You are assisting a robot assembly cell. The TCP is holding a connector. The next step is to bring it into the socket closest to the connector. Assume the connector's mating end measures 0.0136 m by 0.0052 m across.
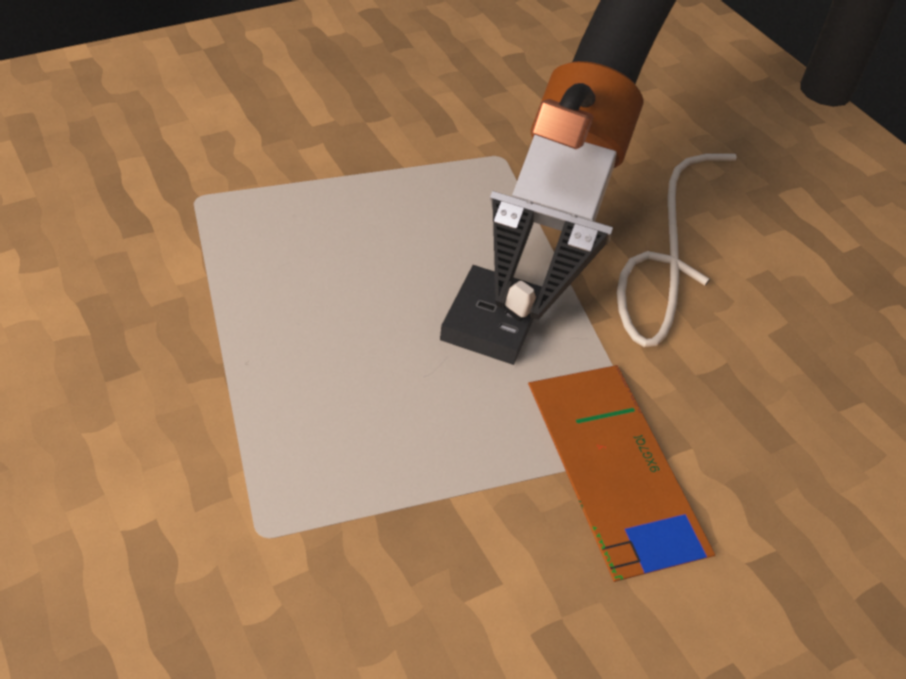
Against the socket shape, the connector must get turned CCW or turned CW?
CCW
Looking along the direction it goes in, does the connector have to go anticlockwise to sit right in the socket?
Yes
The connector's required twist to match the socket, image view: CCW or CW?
CCW
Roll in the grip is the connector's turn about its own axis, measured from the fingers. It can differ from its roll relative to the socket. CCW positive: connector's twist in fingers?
-19°
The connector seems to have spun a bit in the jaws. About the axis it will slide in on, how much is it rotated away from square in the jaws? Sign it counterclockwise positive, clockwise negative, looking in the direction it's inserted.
-19°
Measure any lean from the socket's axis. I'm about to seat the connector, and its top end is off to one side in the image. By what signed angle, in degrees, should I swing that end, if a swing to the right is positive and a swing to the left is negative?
-6°
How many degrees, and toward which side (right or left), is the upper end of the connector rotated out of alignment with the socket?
6° to the right
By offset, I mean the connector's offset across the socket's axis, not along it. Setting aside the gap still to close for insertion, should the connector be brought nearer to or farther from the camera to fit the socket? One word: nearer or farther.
farther
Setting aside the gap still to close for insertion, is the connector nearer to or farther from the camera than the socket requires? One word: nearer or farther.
nearer
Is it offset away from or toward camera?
Toward
